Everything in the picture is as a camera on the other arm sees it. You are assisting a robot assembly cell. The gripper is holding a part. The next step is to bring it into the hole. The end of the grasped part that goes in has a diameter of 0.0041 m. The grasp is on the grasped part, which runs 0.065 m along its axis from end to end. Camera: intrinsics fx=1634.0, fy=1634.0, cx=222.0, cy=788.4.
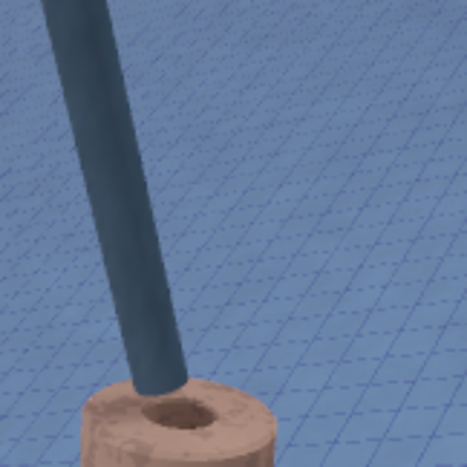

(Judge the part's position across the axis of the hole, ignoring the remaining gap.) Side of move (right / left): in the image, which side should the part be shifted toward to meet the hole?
Right

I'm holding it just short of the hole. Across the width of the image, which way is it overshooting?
To the left.

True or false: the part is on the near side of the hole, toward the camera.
False

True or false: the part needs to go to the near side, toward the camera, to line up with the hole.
True

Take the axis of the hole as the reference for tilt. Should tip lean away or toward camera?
toward

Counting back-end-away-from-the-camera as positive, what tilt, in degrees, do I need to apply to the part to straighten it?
4 degrees

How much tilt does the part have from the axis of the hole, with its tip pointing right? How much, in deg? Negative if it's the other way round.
15
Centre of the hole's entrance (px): x=180, y=413
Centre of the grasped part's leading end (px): x=161, y=382
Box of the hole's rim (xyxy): [145, 398, 215, 427]
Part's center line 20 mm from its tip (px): x=97, y=103
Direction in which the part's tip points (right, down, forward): [0.18, 0.75, 0.63]
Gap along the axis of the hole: 1.8 mm
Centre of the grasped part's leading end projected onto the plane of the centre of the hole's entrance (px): x=159, y=405
